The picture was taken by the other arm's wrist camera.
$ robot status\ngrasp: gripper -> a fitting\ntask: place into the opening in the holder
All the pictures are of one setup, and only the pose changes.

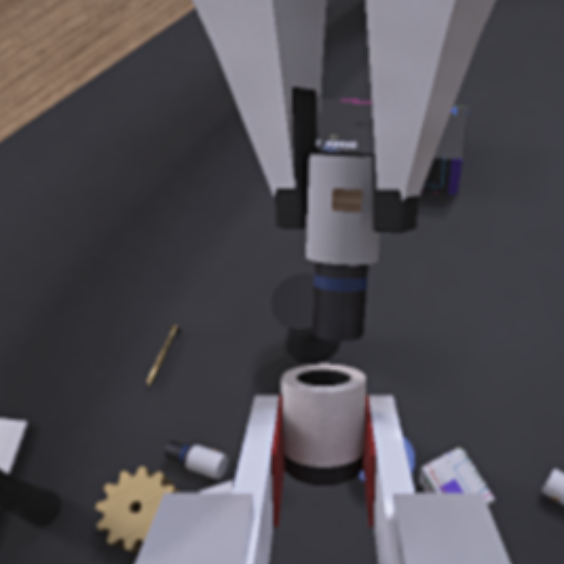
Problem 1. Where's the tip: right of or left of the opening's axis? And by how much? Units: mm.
3.5 mm right
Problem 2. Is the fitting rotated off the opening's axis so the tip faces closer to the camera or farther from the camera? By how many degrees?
0°
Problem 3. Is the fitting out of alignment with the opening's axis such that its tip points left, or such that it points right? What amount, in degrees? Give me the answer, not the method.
3° left
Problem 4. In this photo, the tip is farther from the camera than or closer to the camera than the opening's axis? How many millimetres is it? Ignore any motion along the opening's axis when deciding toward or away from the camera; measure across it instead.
0.4 mm closer
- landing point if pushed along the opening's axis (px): (337, 378)

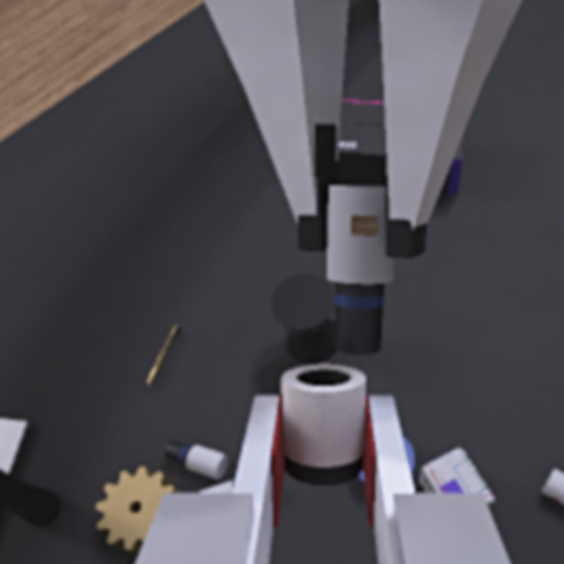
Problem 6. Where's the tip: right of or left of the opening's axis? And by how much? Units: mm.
8.6 mm right
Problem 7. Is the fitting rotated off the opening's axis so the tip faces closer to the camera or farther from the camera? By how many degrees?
2° closer
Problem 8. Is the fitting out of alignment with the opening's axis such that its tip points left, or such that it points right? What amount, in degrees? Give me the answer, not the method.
1° left
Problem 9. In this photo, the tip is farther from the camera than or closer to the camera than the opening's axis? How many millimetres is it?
11.1 mm farther
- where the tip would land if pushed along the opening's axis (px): (357, 364)

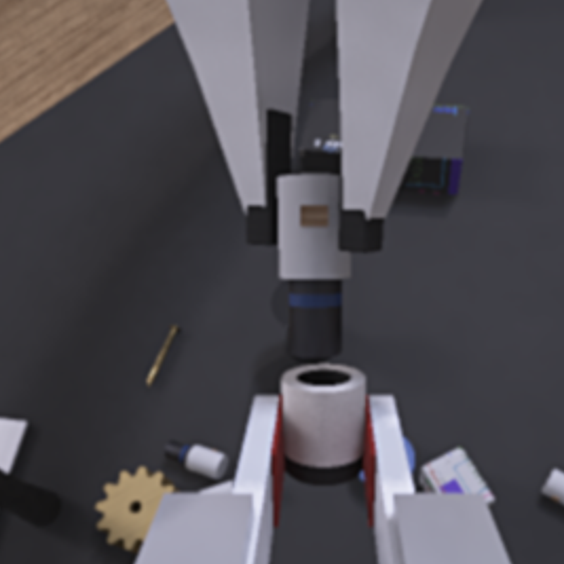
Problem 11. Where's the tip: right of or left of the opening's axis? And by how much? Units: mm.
1.9 mm left
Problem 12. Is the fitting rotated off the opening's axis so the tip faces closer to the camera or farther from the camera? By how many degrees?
7° closer
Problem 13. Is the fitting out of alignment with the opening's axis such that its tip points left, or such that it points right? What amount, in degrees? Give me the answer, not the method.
0°
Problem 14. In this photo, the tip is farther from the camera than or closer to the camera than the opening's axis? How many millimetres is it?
2.3 mm closer
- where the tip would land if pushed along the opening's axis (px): (316, 380)

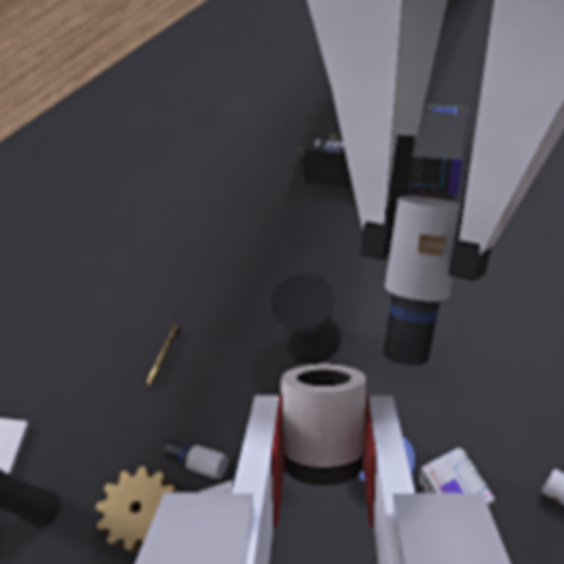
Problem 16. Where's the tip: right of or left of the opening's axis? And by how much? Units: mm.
21.2 mm right
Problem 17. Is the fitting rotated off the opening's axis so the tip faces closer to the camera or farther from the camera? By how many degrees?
4° farther
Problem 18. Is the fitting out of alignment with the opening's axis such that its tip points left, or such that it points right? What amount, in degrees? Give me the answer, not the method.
7° left
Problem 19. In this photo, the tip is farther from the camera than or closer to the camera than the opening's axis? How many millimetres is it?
15.9 mm farther
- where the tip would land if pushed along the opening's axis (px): (405, 360)

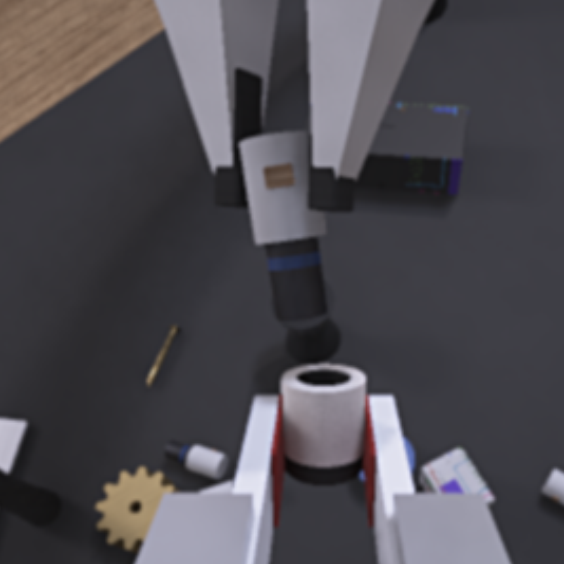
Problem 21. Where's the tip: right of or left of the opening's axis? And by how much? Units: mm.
5.2 mm left
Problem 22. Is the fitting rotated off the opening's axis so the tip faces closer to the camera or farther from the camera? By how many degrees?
6° closer
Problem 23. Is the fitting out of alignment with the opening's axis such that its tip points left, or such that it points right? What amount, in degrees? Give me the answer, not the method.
8° right
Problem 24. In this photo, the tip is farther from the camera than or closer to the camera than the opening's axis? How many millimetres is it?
0.2 mm farther
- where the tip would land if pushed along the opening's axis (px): (303, 377)

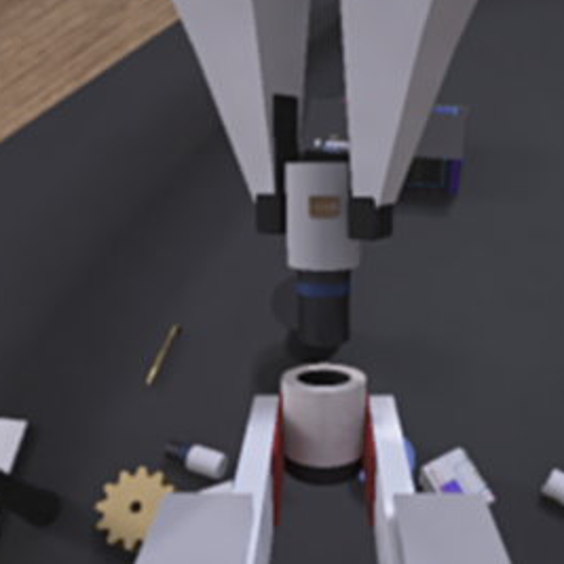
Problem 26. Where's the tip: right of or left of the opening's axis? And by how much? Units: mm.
0.0 mm
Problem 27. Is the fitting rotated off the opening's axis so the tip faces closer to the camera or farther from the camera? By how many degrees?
0°
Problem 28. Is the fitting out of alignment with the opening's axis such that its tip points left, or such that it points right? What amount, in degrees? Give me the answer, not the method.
0°
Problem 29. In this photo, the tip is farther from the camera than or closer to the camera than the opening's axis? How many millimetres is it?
0.0 mm
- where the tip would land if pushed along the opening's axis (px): (323, 377)

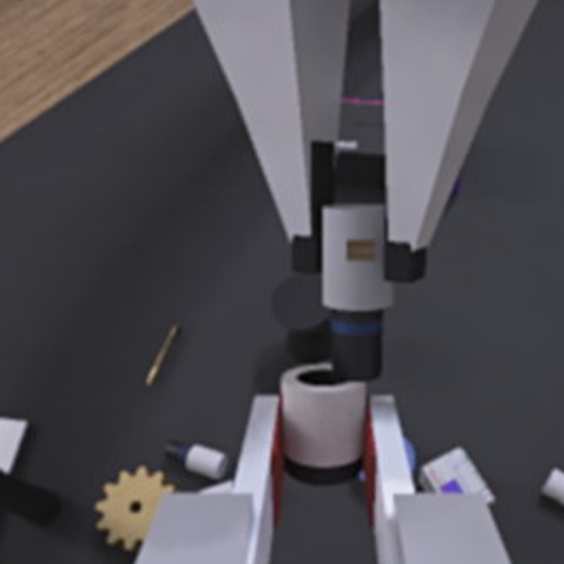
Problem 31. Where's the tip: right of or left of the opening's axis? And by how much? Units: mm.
8.3 mm right
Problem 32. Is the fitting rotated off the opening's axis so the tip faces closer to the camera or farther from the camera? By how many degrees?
0°
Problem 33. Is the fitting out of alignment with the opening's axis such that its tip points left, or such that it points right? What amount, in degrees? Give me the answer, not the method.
0°
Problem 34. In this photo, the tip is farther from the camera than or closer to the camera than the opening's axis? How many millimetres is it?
2.1 mm farther
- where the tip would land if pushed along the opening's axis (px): (356, 375)

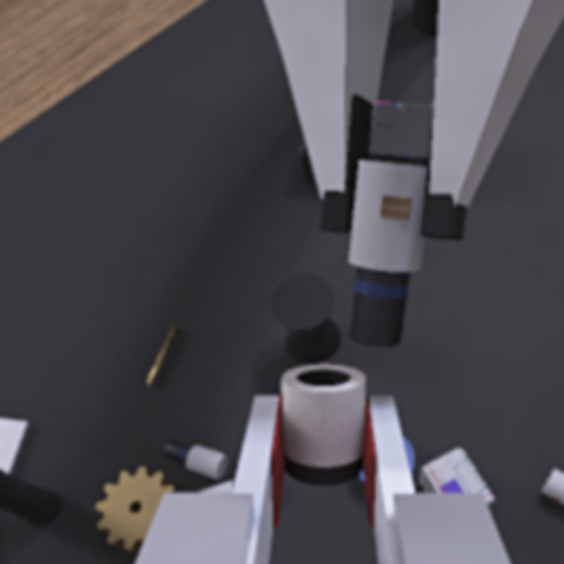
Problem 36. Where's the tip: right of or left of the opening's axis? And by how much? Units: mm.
12.6 mm right
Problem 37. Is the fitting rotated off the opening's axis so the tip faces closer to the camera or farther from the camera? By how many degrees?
0°
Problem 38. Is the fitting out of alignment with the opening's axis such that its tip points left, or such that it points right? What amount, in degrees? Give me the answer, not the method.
5° left
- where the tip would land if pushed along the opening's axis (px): (374, 377)
